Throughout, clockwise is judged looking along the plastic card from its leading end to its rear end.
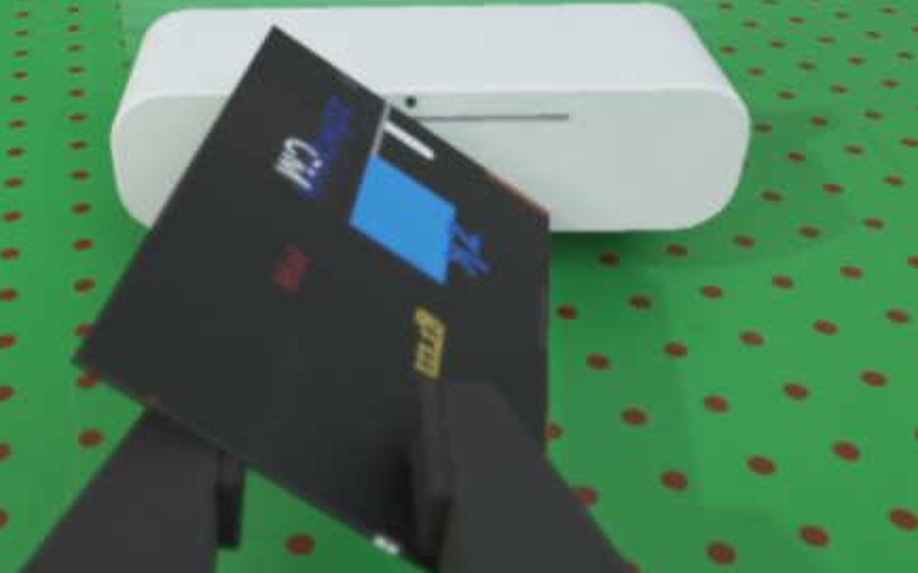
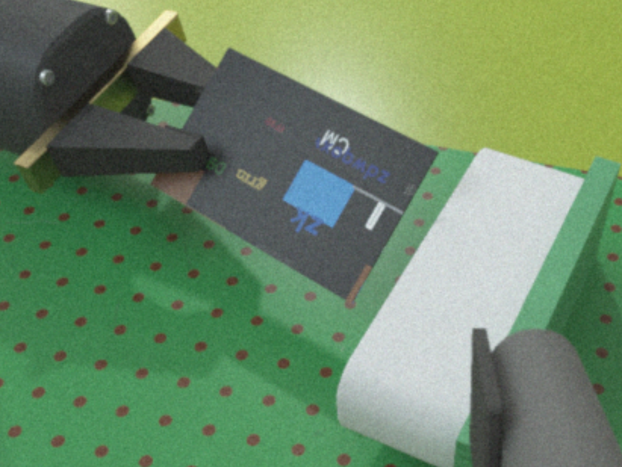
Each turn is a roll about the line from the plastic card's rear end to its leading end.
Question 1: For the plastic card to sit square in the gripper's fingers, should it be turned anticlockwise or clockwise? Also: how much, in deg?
Clockwise, 30°
